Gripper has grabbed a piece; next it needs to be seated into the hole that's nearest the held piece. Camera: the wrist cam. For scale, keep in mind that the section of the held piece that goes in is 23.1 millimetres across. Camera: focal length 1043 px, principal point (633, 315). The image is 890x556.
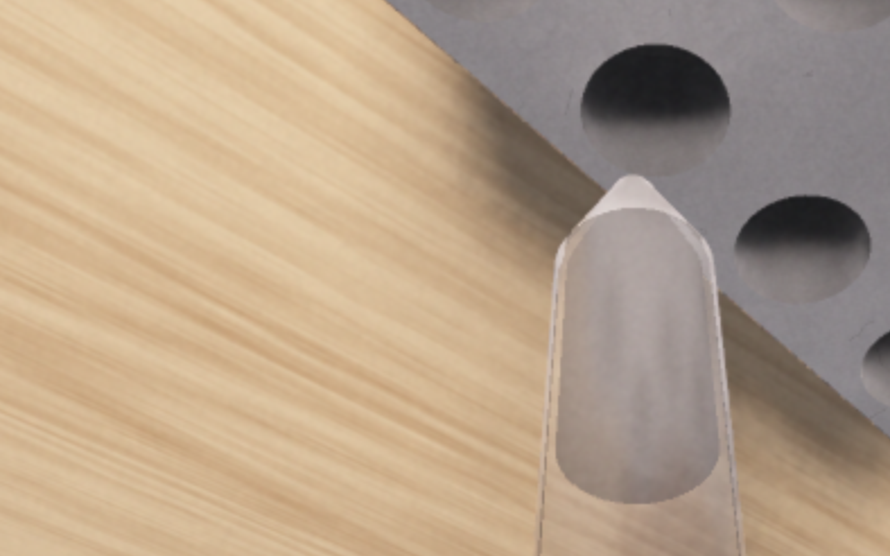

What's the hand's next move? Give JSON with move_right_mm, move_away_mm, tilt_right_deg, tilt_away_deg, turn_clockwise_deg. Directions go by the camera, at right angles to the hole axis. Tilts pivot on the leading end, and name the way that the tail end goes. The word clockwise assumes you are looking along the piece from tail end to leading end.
{"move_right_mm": 3.1, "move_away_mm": -7.4, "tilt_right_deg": -2, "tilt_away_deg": -1, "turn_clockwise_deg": 0}
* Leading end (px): (632, 190)
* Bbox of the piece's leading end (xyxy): [614, 175, 650, 204]
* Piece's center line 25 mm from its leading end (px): (634, 292)
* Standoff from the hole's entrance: 0.011 m
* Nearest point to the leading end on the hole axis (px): (654, 150)
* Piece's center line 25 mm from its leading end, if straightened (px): (627, 289)
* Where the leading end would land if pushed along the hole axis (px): (634, 152)
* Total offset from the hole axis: 0.008 m
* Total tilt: 3 degrees
